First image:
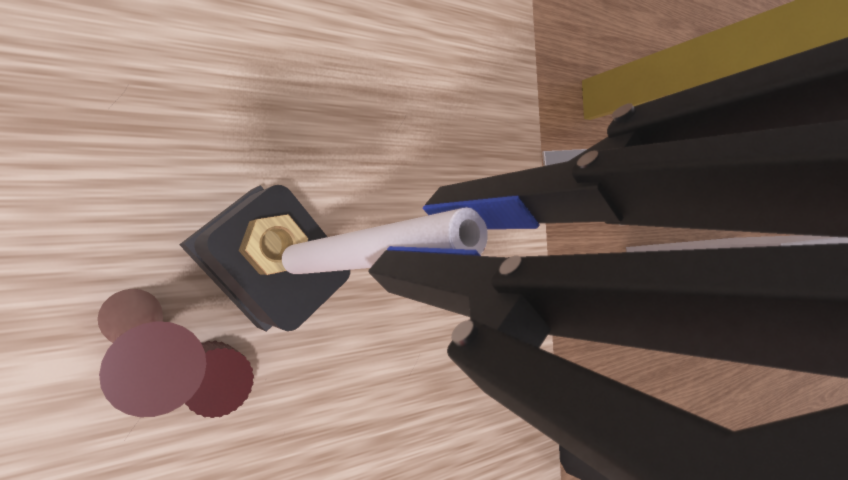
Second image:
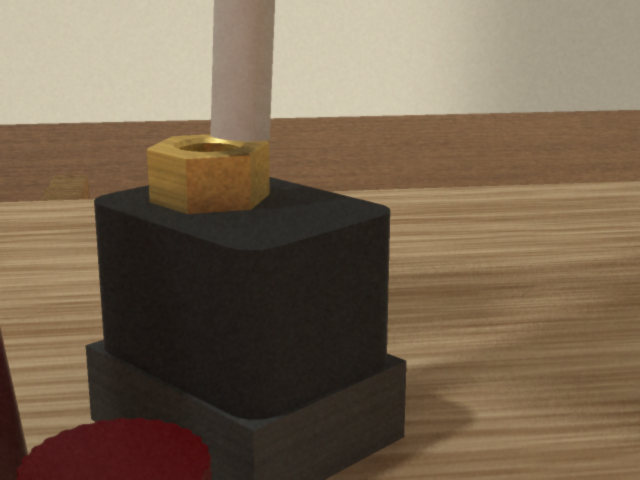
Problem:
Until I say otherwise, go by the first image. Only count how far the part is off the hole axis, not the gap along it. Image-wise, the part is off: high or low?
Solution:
Low

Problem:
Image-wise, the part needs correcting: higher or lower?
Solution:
Higher

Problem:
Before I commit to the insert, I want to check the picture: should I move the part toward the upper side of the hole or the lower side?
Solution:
Move it toward the upper side in the picture.

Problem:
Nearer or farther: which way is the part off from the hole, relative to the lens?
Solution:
Farther

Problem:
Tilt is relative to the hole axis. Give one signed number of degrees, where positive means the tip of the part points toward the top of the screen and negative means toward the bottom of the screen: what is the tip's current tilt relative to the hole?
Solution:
-3

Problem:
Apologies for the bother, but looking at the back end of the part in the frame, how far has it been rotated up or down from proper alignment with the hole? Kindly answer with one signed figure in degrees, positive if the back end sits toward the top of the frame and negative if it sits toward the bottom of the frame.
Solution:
+3°

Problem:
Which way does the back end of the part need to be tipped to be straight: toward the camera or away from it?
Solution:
The back end needs to be tipped toward the camera.

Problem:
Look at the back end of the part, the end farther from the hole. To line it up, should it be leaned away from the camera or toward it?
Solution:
Toward it
